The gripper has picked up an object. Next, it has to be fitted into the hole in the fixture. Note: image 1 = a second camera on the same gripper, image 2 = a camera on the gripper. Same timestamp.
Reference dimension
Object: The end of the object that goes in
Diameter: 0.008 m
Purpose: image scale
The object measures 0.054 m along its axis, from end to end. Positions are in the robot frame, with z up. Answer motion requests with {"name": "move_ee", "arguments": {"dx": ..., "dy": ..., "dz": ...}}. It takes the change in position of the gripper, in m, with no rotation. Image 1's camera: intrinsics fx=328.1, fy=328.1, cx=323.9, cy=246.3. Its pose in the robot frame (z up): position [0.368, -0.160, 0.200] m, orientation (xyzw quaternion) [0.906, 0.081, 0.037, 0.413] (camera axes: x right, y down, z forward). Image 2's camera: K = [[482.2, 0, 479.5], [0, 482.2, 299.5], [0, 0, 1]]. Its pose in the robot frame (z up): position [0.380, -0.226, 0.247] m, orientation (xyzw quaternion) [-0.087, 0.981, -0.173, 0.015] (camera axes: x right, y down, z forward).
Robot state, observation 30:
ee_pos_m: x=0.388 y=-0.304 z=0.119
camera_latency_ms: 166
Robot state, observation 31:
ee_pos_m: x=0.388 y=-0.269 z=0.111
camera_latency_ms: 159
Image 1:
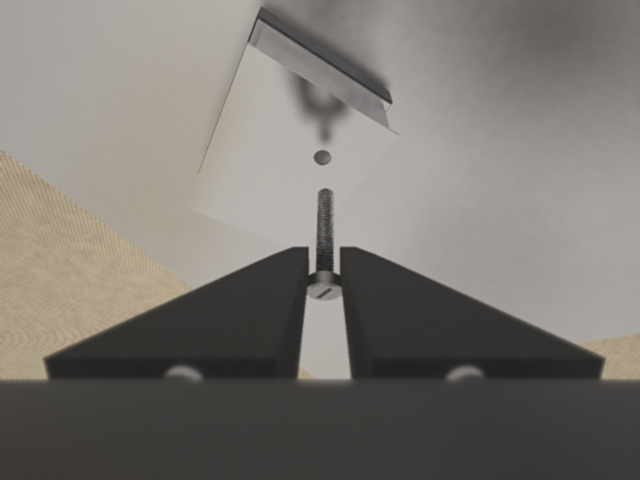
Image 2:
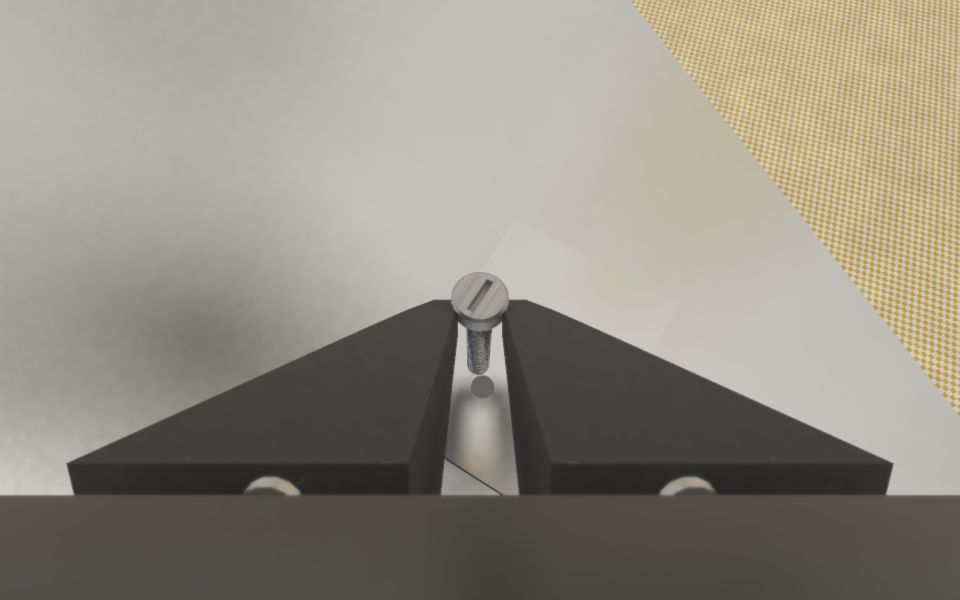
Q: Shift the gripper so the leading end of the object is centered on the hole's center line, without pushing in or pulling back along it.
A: {"name": "move_ee", "arguments": {"dx": -0.002, "dy": 0.003, "dz": 0.000}}
